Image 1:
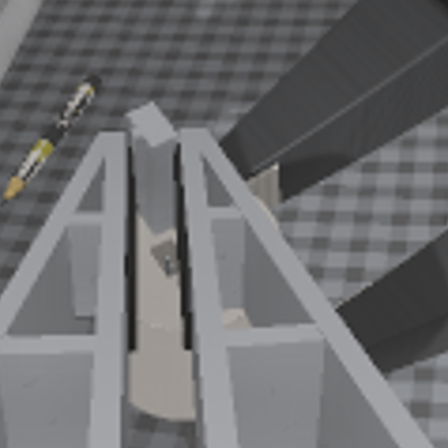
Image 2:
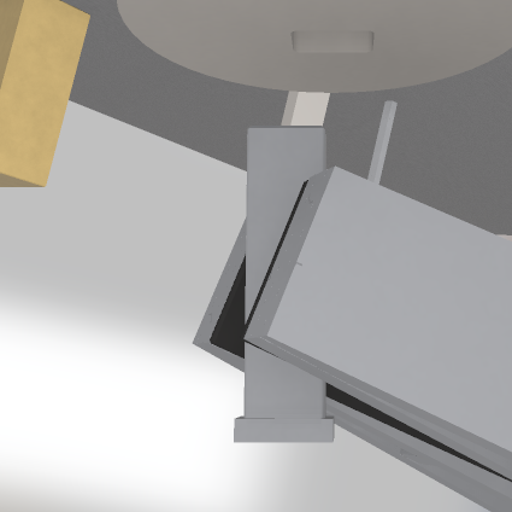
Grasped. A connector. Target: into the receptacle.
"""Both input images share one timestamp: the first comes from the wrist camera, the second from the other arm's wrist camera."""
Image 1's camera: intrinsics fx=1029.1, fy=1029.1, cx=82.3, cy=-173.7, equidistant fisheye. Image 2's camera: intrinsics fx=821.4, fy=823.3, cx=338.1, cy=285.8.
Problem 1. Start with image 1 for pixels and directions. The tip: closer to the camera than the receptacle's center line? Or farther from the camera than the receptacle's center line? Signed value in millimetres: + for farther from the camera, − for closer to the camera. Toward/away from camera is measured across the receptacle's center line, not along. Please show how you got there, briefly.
Image 1: tip at [156, 218], receptacle at [169, 257]
Image 2: tip at [287, 131], receptacle at [332, 41]
Let g be the gap along the axis, d the offset away from image 1's camera, and s the offset to the right in image 1
s ≈ -2.3 mm
In image 1 it looks 7.4 mm out along the axis: 0.53 g + 0.85 d + 0.01 s = 7.4
In image 2 it looks 7.9 mm out along the axis: 0.92 g - 0.18 d - 0.34 s = 7.9
Solving: g = 8.4 mm, d = 3.5 mm
=> 3.5
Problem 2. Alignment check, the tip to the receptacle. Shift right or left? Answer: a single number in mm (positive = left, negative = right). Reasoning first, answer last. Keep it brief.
Tip at [156, 218], receptacle at [169, 257]
Gap along the axis ≈ 8.4 mm
Pushed straight in, it lands at [156, 243]
Its miss has a component of 12.3 px left
Scale that way ≈ 5.31 px/mm
Offset = 12.3 / 5.31 = 2.3 mm
=> -2.3
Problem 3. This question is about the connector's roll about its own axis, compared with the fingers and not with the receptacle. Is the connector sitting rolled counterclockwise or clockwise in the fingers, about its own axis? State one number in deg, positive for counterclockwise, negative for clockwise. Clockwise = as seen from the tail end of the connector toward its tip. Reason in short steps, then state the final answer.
Across its tip, its midline runs from [145, 223] to [166, 213]
Square in the fingers, that would run from [143, 219] to [168, 218]
So it's rolled about 28° counterclockwise
=> 28
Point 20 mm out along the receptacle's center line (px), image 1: [168, 197]
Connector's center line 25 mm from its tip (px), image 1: [152, 135]
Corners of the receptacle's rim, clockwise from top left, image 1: [148, 249], [171, 237], [191, 266], [167, 277]
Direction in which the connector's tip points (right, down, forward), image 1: [0.07, 0.83, 0.56]
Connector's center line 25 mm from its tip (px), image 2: [285, 406]
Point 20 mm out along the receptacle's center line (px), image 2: [332, 256]
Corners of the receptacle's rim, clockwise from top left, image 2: [290, 30], [374, 30], [372, 52], [293, 52]
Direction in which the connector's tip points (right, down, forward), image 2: [0.00, -0.99, 0.10]
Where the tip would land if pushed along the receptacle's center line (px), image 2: [288, 43]
